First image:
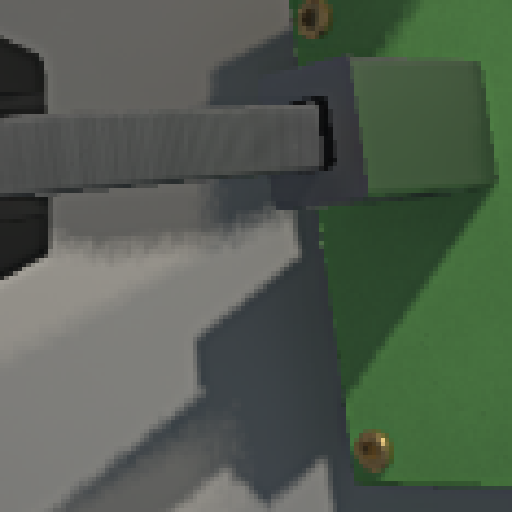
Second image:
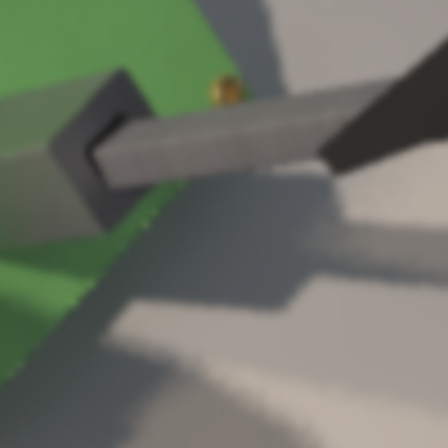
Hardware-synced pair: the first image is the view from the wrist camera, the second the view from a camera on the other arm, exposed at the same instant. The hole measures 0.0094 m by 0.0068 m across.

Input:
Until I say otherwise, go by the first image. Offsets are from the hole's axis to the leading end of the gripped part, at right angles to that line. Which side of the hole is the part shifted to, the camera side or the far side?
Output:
The far side, 1.1 mm.
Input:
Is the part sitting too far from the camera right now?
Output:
Yes
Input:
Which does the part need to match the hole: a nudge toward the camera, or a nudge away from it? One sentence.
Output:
It needs a nudge toward the camera.
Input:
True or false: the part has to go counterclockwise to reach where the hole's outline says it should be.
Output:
True.
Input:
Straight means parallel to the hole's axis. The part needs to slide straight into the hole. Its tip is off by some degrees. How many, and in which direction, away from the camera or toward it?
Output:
2 degrees, toward the camera.
